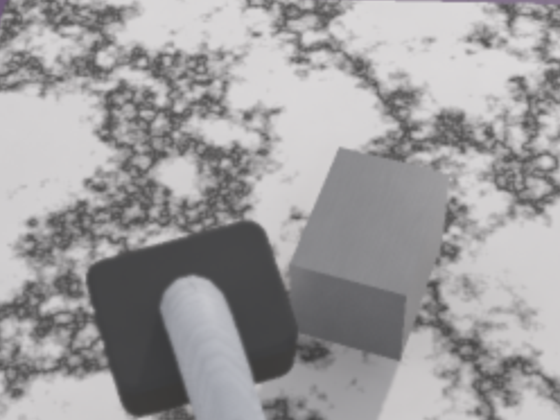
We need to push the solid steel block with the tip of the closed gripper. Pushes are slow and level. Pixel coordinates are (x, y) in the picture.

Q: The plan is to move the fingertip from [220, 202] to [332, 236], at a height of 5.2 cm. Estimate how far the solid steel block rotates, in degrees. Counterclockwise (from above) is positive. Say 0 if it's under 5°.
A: 30
